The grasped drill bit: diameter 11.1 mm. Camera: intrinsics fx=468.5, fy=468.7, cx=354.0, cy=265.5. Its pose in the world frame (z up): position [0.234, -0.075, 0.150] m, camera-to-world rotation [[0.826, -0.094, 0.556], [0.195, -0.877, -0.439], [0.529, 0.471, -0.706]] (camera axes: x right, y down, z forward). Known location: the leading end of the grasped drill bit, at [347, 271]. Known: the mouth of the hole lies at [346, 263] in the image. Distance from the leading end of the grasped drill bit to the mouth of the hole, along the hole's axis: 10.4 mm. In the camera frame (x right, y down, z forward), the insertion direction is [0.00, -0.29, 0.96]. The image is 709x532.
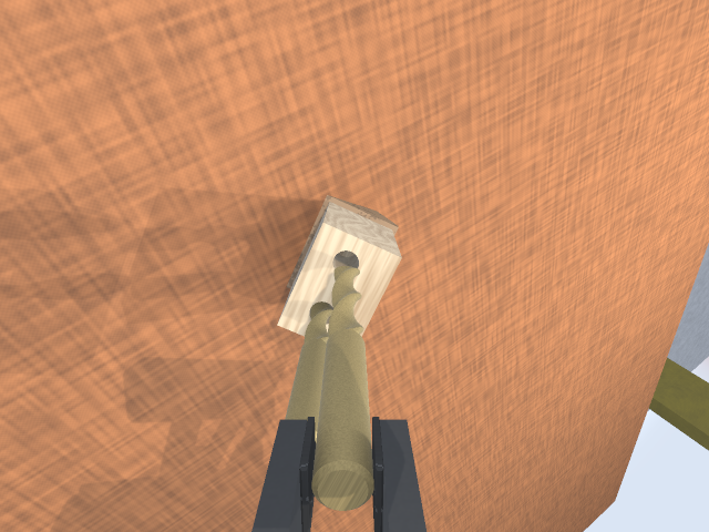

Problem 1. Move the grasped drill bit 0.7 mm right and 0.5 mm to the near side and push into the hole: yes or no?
No. That move goes the wrong way. Shift the grasped drill bit 0.7 mm left and 0.5 mm to the near side. Then push it straight in.

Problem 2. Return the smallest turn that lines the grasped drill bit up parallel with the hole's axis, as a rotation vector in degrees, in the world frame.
[0, -1, 0]

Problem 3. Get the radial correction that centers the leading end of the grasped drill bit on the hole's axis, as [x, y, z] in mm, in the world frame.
[-0.6, 0.4, -0.5]

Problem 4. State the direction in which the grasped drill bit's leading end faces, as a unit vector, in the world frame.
[0.55, -0.15, -0.82]

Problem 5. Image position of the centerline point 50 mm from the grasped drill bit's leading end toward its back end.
[346, 320]

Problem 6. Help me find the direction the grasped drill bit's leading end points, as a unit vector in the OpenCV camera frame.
[-0.01, -0.30, 0.95]

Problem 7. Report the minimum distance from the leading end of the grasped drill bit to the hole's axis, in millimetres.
0.9 mm
